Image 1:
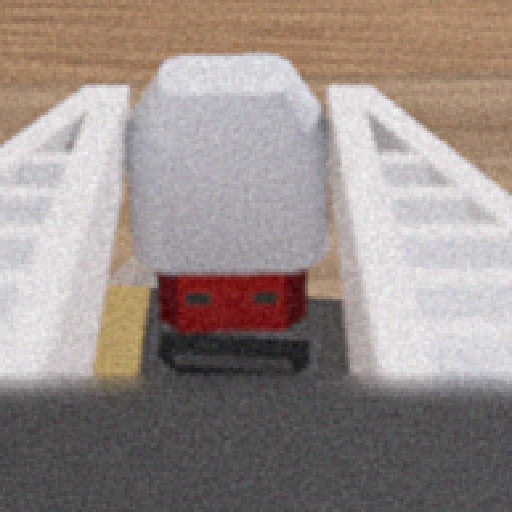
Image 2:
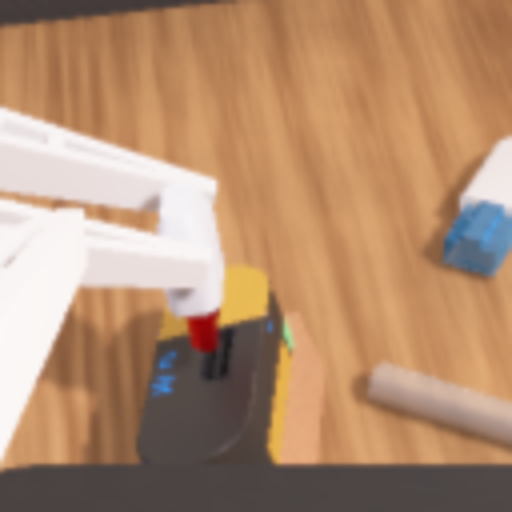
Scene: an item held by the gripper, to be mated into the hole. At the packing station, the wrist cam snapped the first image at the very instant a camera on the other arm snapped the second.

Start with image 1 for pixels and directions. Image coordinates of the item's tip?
(233, 318)

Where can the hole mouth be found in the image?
(233, 357)

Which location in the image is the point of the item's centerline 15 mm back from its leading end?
(229, 190)

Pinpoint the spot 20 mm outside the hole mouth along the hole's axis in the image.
(231, 217)

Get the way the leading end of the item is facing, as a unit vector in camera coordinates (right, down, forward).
[0.02, 0.81, 0.58]

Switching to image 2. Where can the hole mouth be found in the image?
(216, 355)

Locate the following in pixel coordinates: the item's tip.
(206, 330)

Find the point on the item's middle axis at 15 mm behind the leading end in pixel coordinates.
(191, 260)

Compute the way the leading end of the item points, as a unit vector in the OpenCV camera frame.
[0.13, 0.84, 0.53]

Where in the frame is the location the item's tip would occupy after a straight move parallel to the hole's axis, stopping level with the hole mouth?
(217, 355)

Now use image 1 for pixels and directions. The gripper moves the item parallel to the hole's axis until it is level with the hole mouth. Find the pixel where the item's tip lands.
(233, 356)

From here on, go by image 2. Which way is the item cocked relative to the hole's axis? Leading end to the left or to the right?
Left

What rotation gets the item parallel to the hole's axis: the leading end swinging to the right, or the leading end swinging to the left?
Right

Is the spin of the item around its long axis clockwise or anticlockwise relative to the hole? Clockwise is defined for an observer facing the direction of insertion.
Anticlockwise
